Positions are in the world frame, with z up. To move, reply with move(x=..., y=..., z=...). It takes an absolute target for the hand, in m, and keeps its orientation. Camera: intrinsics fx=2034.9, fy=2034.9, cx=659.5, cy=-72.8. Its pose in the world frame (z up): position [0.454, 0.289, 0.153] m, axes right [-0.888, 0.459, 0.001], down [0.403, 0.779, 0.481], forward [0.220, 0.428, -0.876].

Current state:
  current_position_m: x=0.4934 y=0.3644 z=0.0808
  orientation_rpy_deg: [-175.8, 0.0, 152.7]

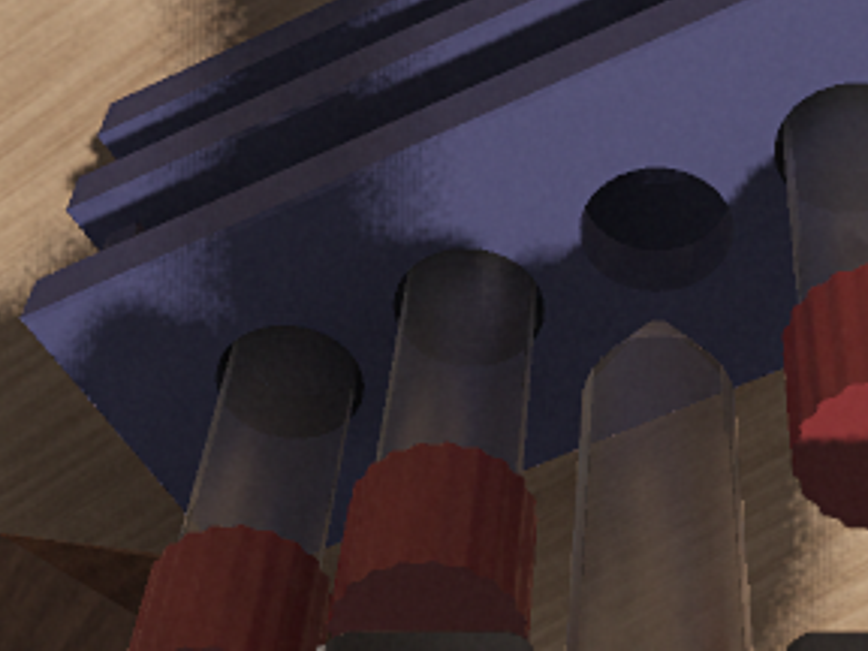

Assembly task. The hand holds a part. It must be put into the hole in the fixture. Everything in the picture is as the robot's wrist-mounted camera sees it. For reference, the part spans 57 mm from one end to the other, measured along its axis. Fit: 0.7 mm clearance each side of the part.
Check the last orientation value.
[-175.8, 0.0, 152.7]
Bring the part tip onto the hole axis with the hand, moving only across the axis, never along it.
move(x=0.4930, y=0.3633, z=0.0808)
